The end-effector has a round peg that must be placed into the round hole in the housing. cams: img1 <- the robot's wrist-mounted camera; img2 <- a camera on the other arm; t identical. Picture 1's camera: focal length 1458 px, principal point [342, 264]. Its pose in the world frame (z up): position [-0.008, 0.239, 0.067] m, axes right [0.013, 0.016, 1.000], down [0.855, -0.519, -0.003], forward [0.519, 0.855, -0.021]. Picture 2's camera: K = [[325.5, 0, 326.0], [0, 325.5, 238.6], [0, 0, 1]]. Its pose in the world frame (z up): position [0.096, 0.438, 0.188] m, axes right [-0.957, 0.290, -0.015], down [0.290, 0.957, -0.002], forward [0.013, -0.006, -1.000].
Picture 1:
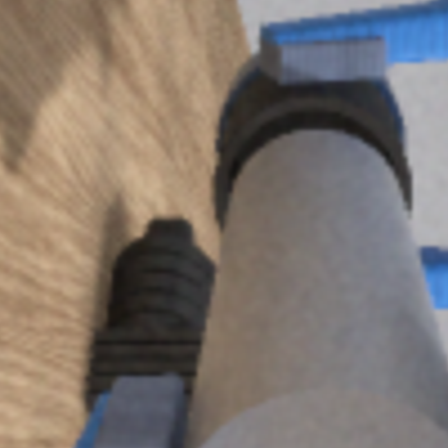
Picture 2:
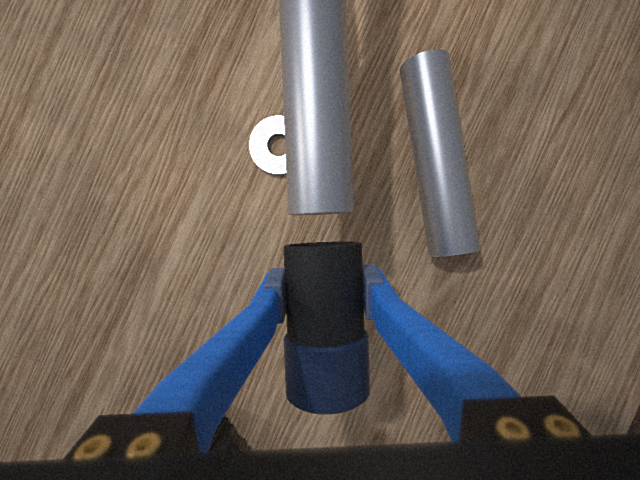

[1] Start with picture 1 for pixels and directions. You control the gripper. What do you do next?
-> It's lined up and straight, so guide it straight in.
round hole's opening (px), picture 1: [312, 194]
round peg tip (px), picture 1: [316, 215]
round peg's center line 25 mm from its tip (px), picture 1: [318, 264]
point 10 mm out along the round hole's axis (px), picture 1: [313, 210]
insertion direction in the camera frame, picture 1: [-0.03, -0.28, 0.96]
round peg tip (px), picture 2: [320, 213]
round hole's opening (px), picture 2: [322, 243]
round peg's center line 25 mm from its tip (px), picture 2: [318, 150]
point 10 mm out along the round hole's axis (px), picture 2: [321, 219]
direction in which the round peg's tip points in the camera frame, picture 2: [0.04, 1.00, 0.04]
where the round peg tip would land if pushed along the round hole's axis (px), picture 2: [322, 244]
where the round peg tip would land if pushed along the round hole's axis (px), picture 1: [315, 196]
